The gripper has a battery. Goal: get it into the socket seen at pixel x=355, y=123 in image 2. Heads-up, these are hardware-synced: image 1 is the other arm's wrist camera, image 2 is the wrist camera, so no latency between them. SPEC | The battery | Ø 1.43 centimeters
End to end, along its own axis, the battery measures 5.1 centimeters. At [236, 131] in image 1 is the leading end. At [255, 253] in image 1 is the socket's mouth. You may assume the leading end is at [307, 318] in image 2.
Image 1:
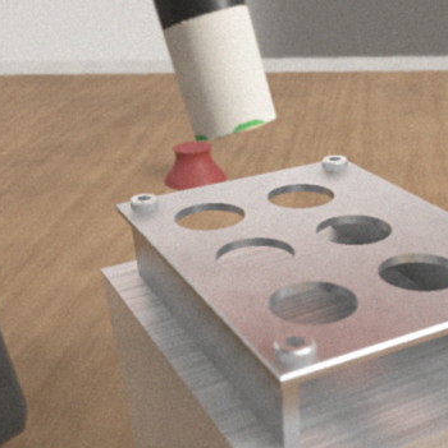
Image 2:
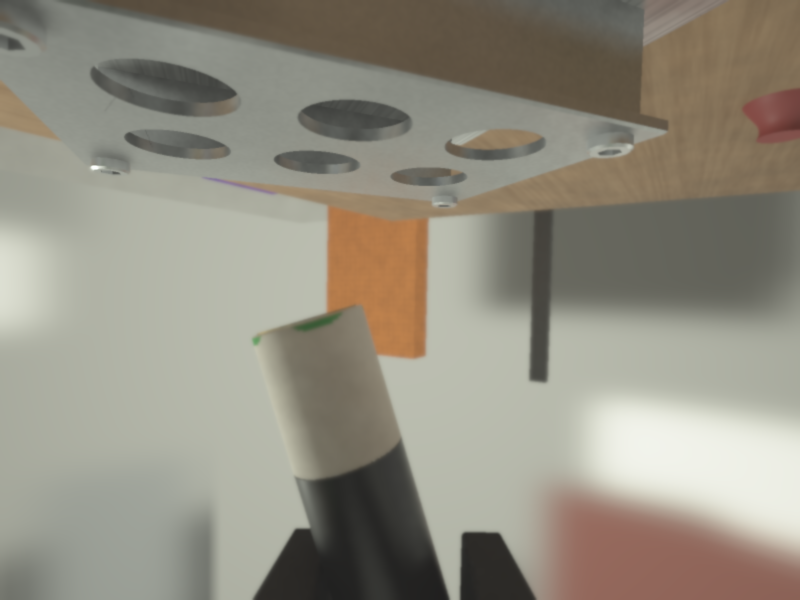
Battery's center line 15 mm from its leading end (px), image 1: [209, 38]
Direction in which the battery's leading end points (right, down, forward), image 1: [0.27, 0.88, 0.39]
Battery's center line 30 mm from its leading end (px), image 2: [374, 540]
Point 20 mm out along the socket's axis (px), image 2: [353, 263]
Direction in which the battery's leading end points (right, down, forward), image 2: [-0.28, -0.96, -0.03]
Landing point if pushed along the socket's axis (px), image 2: [309, 97]
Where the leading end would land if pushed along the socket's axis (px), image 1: [245, 275]

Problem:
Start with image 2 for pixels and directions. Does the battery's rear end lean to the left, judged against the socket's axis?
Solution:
No

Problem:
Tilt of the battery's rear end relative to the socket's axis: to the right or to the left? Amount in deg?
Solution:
Right, 17.3°

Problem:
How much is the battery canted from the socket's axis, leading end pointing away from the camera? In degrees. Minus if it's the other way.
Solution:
3.0

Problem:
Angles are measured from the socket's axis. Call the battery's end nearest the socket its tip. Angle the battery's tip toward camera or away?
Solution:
toward

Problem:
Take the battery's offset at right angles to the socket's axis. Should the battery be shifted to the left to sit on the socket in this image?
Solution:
No

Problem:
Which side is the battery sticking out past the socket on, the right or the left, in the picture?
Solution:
left

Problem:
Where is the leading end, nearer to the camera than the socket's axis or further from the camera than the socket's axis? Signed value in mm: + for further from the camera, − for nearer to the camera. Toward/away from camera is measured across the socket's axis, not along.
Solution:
-7.8

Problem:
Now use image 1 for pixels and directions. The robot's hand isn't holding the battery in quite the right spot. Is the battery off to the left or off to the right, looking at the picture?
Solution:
It's off to the left.

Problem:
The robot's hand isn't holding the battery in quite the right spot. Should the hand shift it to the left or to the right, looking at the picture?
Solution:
It should shift it to the right.
